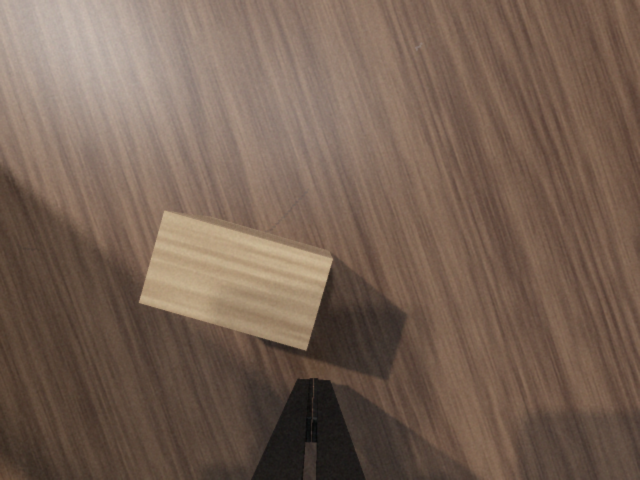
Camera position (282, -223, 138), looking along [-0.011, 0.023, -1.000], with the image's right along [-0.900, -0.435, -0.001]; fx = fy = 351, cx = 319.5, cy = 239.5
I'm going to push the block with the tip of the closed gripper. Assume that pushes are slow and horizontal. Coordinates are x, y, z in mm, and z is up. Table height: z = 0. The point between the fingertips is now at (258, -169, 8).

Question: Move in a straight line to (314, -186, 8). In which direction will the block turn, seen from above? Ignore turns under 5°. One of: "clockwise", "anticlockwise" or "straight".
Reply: clockwise

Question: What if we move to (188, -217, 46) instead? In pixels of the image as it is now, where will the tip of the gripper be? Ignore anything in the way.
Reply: (629, 406)

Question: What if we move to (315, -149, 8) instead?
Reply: (152, 371)

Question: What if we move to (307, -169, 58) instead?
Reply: (121, 393)
